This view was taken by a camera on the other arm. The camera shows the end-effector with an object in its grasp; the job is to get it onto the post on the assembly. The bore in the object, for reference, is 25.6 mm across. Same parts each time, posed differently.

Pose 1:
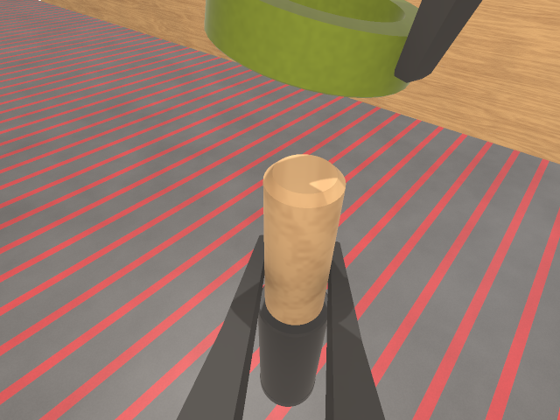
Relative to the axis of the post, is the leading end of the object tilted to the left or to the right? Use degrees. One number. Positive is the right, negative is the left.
-11
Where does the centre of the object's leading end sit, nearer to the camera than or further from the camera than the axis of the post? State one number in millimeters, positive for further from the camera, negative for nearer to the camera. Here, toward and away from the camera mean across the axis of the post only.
2
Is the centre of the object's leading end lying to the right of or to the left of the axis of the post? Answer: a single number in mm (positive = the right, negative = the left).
-1
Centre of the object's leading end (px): [310, 46]
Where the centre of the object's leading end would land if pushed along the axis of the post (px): [300, 167]

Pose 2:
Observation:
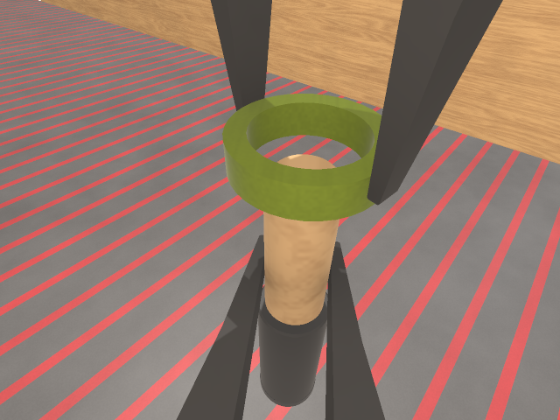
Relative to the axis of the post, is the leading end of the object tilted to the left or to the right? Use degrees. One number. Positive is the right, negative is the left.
0
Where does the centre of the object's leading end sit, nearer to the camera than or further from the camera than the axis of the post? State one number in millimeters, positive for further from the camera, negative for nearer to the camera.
2
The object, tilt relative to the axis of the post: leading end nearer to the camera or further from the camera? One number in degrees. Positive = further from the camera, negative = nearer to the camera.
0
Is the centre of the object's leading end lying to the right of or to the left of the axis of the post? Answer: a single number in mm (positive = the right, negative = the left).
0
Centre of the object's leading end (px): [307, 165]
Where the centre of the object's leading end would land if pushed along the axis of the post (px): [307, 166]

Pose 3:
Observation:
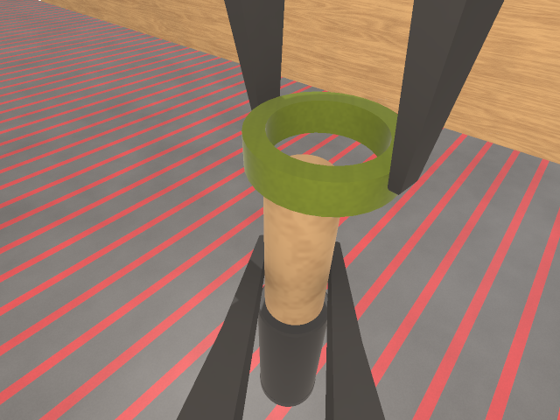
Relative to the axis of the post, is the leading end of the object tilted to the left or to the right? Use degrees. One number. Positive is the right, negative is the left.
0
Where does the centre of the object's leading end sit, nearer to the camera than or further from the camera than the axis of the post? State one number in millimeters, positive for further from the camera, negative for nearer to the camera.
4
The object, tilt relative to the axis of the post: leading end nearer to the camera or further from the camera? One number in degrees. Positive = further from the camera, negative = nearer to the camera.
0
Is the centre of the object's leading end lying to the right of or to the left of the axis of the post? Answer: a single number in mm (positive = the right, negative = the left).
4
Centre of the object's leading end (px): [323, 162]
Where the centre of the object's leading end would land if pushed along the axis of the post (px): [323, 163]

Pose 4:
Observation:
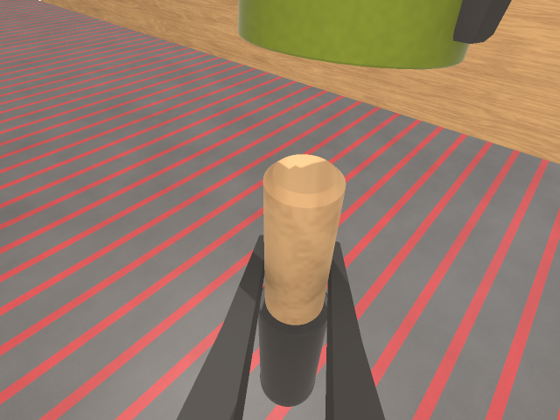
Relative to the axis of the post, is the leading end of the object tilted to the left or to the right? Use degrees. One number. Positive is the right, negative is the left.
-2
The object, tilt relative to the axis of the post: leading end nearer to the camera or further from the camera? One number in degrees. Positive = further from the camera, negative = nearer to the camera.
-9
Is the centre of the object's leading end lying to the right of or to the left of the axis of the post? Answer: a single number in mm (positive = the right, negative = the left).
5
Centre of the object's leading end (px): [347, 42]
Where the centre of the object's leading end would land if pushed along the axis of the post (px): [328, 175]

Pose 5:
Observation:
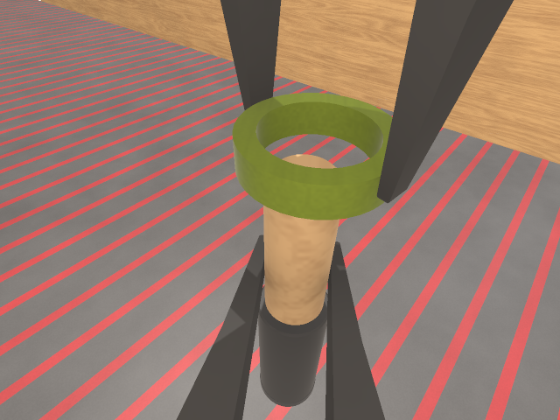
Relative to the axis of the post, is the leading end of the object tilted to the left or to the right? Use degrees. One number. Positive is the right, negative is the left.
0
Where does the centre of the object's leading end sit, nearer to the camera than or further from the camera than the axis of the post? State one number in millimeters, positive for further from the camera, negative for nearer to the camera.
3
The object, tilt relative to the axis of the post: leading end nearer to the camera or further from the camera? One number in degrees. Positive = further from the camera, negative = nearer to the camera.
0
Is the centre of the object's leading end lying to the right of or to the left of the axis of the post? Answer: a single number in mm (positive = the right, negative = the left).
2
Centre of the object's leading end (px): [315, 164]
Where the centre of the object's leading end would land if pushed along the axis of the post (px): [315, 165]

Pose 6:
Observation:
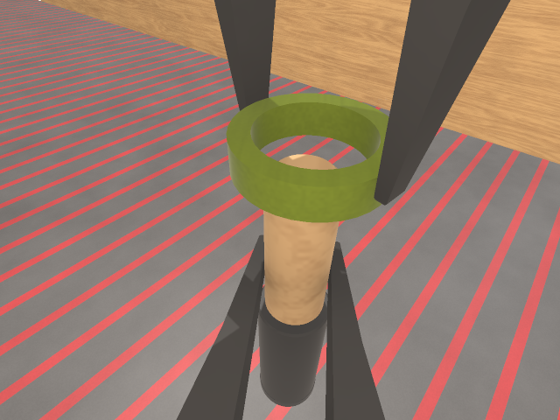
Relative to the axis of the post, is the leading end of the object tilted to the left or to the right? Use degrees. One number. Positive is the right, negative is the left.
0
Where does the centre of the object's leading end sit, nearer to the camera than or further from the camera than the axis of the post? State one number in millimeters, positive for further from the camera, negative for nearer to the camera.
1
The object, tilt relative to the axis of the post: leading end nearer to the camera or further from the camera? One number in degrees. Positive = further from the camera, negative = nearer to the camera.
0
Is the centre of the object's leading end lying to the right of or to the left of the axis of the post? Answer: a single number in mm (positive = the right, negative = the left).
1
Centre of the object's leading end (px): [311, 166]
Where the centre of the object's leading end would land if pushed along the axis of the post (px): [311, 169]

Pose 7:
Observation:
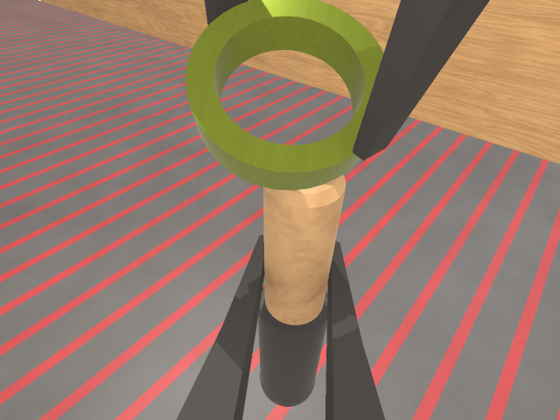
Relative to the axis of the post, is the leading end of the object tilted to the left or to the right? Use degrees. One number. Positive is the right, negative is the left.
-4
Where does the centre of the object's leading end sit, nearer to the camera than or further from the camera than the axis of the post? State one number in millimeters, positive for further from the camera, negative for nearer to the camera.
3
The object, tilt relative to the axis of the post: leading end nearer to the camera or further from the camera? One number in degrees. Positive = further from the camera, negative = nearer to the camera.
30
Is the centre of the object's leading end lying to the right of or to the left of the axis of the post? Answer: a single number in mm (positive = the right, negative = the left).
-5
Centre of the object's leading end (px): [286, 105]
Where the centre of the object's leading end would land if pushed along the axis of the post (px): [284, 164]

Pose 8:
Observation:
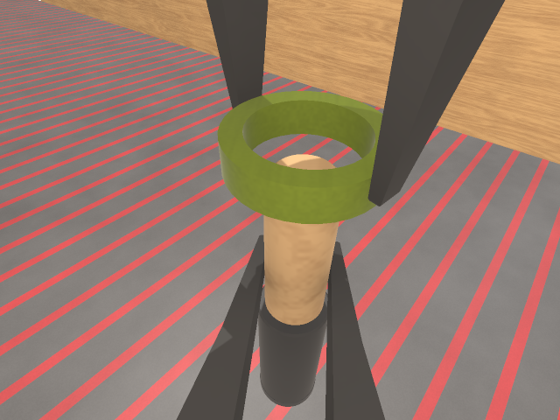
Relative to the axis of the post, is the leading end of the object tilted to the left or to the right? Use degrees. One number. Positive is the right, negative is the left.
0
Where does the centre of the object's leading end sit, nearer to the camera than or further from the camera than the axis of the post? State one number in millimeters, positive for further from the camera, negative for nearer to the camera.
0
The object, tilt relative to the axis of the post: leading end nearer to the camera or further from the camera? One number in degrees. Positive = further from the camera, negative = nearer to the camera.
0
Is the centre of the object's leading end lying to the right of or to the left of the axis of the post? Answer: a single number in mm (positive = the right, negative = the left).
0
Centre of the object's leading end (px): [305, 165]
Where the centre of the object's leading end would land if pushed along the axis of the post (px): [305, 172]
